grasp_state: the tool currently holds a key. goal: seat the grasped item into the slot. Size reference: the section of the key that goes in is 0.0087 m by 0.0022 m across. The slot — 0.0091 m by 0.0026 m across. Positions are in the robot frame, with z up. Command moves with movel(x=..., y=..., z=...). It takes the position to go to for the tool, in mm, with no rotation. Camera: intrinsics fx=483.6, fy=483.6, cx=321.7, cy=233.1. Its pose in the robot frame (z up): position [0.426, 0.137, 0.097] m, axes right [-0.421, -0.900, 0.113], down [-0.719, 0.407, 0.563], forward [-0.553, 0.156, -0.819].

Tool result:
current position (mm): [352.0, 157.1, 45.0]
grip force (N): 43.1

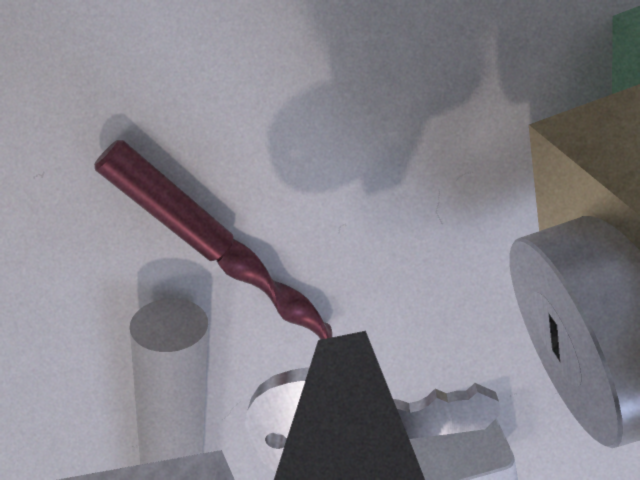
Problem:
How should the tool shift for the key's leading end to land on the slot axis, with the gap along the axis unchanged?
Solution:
movel(x=362.3, y=156.1, z=44.0)
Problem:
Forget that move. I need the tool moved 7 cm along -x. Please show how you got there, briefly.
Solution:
Now at [352.0, 157.1, 45.0]
Move by [-70.0, 0.0, 0.0]
x: 352.0 - 70.0 = 282.0
y: 157.1 + 0.0 = 157.1
z: 45.0 + 0.0 = 45.0
Answer: movel(x=282.0, y=157.1, z=45.0)
